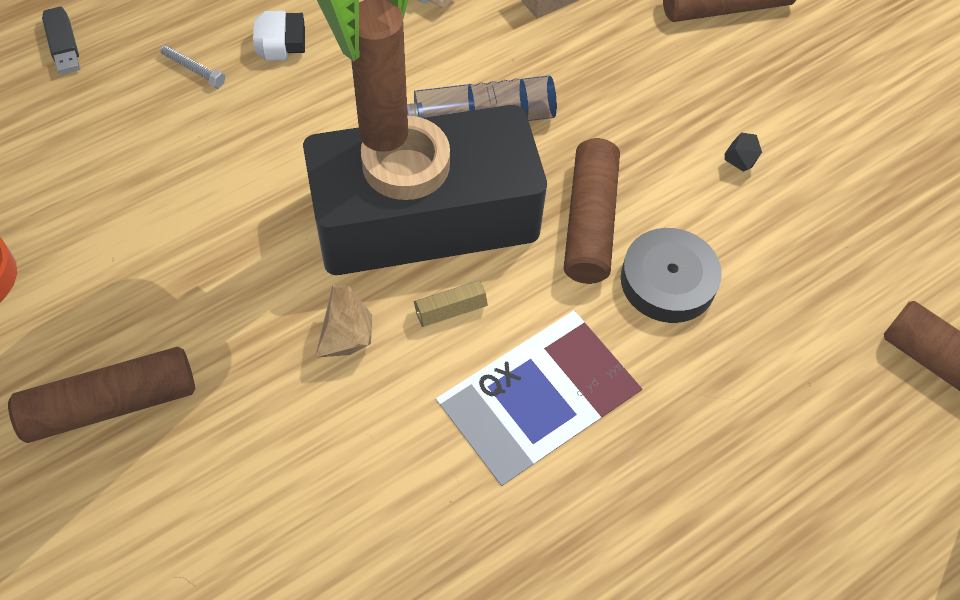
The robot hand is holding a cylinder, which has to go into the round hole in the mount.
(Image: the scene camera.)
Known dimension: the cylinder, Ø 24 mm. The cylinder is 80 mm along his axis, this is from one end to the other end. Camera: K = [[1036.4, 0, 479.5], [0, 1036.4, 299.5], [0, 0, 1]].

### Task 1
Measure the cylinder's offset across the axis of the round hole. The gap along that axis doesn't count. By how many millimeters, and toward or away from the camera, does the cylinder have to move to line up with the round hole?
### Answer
9.7 mm toward the camera.
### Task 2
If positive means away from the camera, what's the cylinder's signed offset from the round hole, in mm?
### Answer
+9.7 mm
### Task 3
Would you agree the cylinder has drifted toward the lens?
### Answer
No
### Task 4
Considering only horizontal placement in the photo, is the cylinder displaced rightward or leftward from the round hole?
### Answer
It's displaced leftward.
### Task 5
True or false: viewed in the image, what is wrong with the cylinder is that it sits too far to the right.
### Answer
False
